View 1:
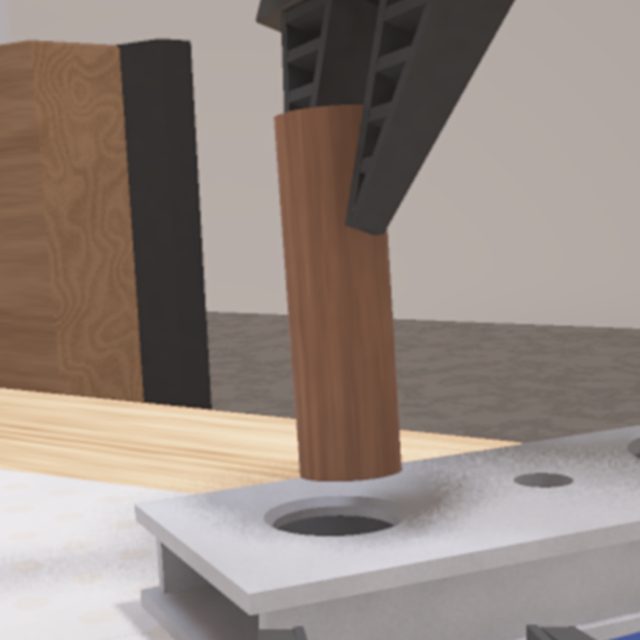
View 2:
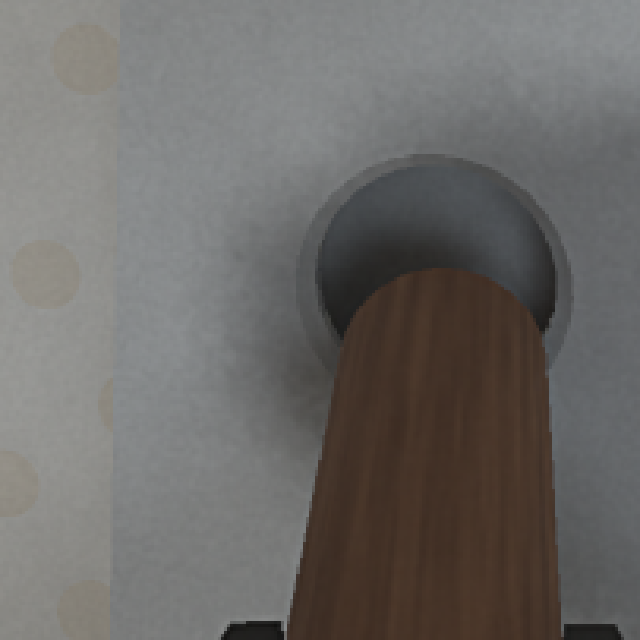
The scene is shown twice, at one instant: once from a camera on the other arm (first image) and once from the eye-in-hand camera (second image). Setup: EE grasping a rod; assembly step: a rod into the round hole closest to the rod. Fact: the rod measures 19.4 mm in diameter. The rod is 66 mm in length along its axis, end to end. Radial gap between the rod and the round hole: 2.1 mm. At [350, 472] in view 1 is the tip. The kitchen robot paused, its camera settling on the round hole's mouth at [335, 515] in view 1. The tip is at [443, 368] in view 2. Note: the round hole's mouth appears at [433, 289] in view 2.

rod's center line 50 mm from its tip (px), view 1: [332, 202]
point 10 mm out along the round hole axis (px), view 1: [333, 463]
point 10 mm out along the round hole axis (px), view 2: [420, 333]
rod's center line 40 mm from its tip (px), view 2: [426, 619]
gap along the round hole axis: 7.2 mm
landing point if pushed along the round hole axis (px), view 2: [451, 335]
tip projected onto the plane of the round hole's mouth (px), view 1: [351, 509]
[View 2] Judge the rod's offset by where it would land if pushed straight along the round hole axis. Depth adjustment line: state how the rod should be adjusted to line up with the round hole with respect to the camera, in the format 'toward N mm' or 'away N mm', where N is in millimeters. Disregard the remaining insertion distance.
toward 3.9 mm
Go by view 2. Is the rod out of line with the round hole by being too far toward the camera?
No
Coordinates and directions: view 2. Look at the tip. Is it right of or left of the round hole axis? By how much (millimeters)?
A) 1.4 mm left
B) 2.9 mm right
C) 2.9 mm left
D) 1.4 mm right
B
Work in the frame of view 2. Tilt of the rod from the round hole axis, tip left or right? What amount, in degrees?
left, 5 degrees
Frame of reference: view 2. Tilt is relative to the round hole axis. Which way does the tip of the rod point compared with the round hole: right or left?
Left
